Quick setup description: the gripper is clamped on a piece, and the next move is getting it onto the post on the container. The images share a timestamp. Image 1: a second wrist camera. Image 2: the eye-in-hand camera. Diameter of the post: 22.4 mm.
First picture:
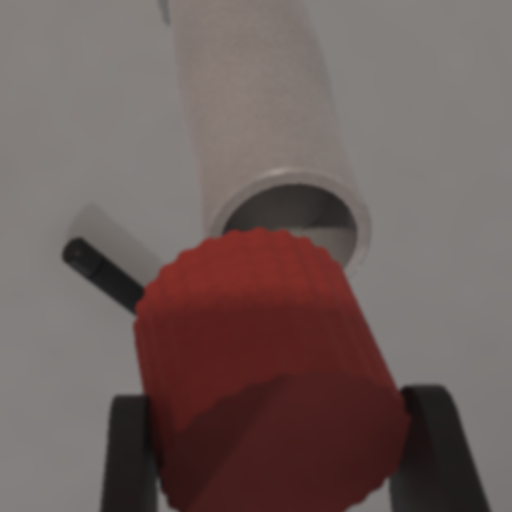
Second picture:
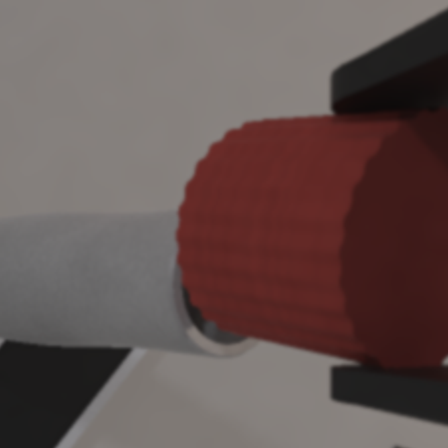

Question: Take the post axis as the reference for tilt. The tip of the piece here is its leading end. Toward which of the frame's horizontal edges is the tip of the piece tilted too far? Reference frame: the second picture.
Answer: Toward the top edge
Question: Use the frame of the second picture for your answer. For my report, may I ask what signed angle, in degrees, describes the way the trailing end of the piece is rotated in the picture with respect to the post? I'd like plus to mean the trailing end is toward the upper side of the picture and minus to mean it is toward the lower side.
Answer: -6°
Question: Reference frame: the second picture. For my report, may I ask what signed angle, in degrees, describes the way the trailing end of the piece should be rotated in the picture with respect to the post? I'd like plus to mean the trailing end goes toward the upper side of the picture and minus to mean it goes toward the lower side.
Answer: +6°
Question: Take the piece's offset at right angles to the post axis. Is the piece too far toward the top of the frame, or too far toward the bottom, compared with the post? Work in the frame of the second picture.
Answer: Too far toward the top
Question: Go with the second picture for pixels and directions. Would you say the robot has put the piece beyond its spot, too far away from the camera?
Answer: No
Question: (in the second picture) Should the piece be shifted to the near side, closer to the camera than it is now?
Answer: No
